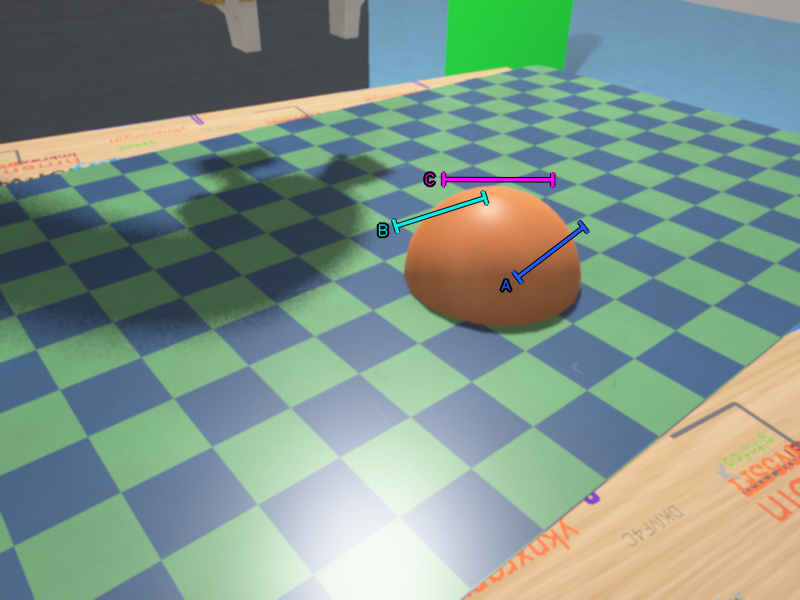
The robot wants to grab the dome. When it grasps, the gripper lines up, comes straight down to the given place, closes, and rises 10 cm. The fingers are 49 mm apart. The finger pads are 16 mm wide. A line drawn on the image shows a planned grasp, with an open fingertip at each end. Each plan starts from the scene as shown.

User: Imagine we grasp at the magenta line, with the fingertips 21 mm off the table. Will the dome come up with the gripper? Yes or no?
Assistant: No

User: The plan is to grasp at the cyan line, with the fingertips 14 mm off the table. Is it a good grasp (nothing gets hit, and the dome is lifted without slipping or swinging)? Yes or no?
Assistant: No
